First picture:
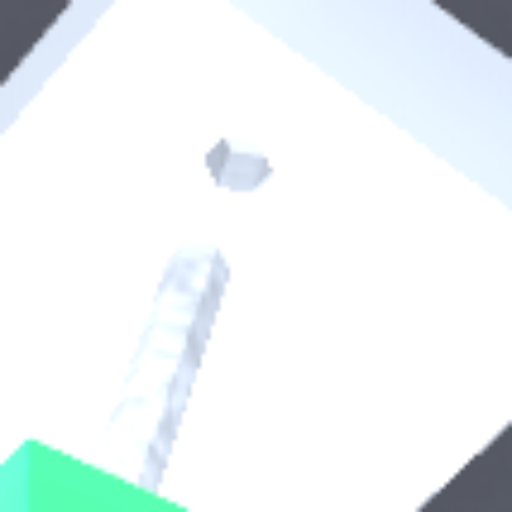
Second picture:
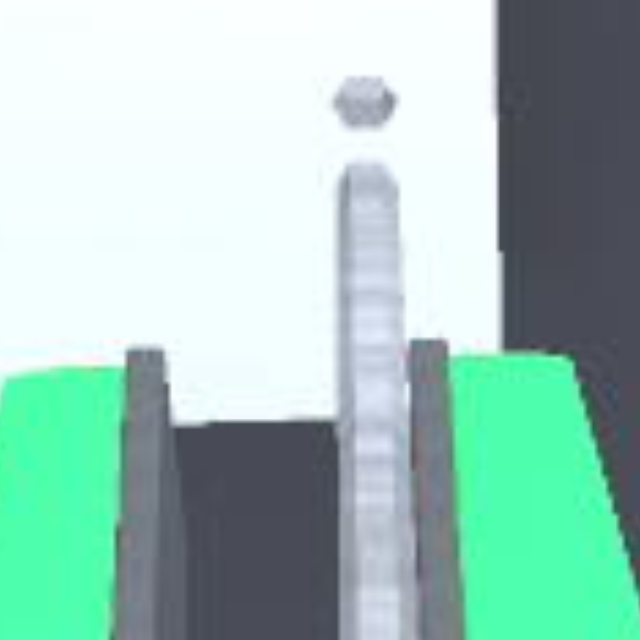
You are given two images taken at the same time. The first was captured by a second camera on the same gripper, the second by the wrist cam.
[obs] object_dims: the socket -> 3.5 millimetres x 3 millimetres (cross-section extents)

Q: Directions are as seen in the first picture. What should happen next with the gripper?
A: It's lined up and straight, so push it straight in.
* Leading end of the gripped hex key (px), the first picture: [200, 264]
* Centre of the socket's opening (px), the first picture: [237, 164]
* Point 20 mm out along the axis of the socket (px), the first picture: [156, 399]
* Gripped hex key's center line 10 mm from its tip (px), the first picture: [156, 387]
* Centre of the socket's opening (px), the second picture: [364, 103]
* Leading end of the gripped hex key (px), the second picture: [367, 183]
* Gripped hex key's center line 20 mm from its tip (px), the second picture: [373, 400]
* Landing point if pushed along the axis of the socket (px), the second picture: [364, 100]
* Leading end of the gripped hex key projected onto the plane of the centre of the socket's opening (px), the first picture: [235, 163]
